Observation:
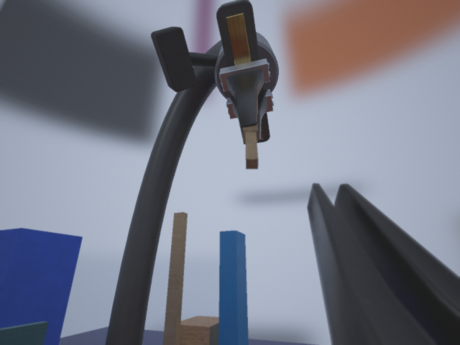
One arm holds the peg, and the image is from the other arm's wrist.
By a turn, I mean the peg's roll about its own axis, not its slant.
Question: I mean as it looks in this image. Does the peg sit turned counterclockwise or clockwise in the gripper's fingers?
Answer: clockwise
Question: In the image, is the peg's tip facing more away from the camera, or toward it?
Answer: toward
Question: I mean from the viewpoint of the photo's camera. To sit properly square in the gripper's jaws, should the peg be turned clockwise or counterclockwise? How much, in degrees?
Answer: counterclockwise, 9°
